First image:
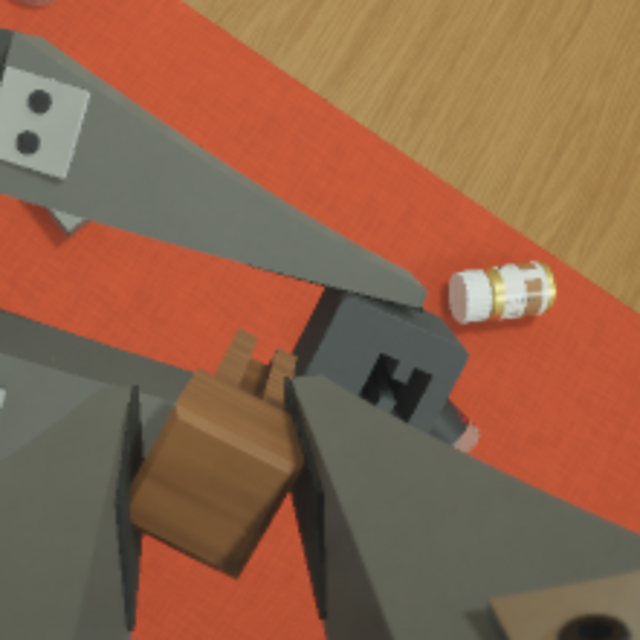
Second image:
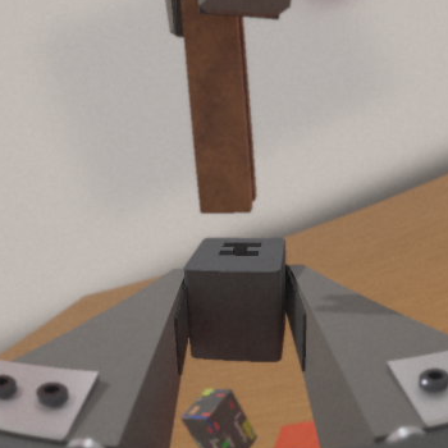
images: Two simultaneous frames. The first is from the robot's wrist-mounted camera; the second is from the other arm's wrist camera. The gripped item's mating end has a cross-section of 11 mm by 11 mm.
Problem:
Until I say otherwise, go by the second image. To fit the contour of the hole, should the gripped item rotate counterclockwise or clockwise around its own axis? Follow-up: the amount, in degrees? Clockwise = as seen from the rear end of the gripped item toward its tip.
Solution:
counterclockwise, 1°
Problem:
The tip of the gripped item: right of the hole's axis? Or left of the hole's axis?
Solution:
left
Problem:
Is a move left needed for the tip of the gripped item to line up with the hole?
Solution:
no
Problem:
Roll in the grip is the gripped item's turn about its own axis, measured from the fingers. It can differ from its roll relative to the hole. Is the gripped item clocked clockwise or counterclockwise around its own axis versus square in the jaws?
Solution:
clockwise
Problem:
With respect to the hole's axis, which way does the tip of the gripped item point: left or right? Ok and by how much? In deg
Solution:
right, 2°
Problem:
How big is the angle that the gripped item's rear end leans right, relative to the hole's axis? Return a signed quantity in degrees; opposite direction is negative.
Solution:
-2
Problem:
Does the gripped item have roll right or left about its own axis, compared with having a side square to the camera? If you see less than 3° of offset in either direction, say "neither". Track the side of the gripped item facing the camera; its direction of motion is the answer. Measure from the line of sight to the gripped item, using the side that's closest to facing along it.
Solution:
left
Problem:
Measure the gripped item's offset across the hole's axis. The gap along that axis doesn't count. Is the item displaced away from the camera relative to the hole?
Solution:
No
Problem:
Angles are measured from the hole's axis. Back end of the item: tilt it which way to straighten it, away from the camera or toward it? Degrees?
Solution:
Away from the camera, 5°
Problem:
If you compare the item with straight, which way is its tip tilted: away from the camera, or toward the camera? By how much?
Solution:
Away from the camera, 5 degrees
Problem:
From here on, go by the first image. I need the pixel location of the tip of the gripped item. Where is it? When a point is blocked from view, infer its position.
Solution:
(253, 369)
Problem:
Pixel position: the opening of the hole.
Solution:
(393, 390)
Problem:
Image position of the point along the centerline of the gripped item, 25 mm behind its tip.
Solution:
(240, 403)
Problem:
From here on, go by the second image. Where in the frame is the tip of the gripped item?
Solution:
(229, 205)
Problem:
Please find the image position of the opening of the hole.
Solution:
(240, 248)
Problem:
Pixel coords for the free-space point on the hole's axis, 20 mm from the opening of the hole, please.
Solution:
(237, 183)
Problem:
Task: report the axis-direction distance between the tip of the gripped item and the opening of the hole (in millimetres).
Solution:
20.9 mm
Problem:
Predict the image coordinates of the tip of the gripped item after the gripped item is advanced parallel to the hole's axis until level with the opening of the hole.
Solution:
(233, 289)
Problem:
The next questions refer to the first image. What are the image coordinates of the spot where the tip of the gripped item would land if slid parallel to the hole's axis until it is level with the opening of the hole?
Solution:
(253, 340)
